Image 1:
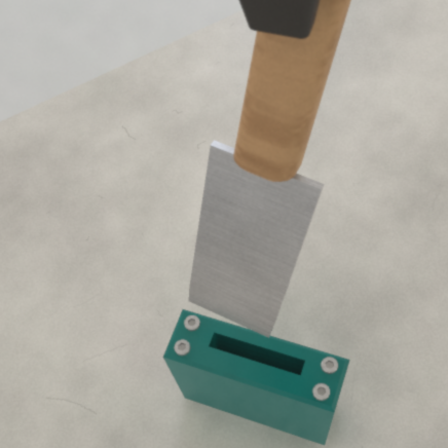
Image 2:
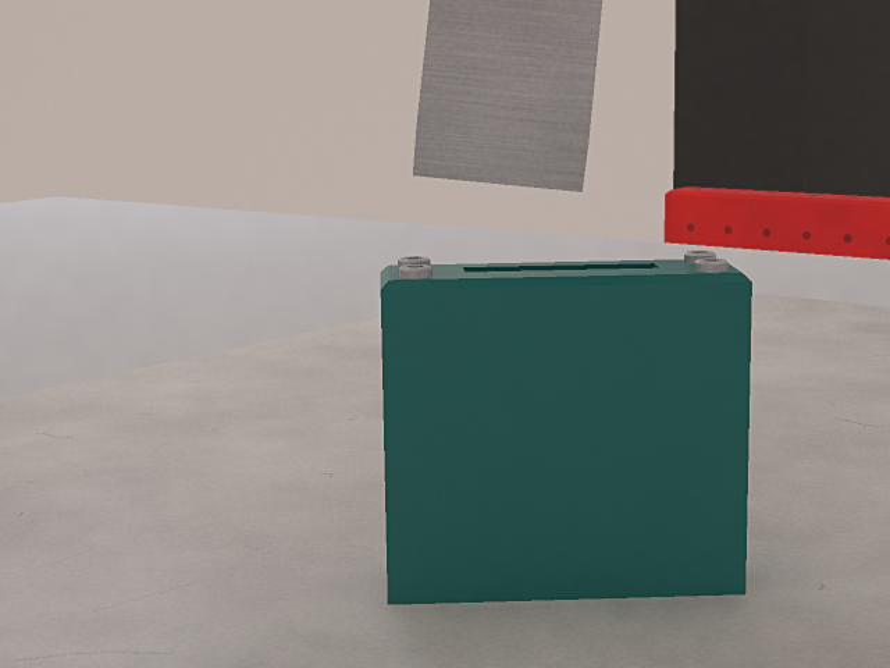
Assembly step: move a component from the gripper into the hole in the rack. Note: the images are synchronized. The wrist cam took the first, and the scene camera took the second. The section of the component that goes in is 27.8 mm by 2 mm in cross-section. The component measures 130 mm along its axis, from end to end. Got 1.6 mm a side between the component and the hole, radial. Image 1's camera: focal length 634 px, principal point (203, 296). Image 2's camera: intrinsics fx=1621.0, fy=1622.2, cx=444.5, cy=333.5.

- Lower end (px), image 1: (228, 318)
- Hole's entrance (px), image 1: (256, 353)
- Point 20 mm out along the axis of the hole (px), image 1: (253, 330)
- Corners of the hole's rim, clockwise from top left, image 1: (214, 332), (305, 360), (300, 375), (208, 346)
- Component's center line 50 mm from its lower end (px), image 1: (257, 201)
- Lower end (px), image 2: (497, 183)
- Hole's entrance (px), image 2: (560, 267)
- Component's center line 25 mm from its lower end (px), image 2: (513, 31)
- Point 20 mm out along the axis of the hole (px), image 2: (560, 141)
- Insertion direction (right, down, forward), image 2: [0.01, 0.98, 0.19]
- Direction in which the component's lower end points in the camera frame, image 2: [-0.10, 0.99, -0.10]
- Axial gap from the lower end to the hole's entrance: 13 mm
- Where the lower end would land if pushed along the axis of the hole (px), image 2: (498, 265)
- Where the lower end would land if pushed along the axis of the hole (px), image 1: (232, 333)
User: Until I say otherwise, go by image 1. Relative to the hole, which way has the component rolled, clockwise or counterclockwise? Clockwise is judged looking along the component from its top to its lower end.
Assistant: Clockwise
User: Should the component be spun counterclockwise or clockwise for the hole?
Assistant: Counterclockwise
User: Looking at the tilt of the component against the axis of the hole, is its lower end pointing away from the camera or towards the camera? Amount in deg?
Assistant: Towards, 11°
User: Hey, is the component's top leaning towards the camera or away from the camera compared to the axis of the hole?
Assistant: Away
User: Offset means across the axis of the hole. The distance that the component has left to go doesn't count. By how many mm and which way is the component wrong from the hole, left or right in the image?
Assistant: 7 mm left
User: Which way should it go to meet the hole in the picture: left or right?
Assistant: Right
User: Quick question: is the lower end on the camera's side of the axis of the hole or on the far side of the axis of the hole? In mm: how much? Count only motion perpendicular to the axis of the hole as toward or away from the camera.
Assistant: Far side, 8 mm
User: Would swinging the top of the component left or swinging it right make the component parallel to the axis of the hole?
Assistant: Left
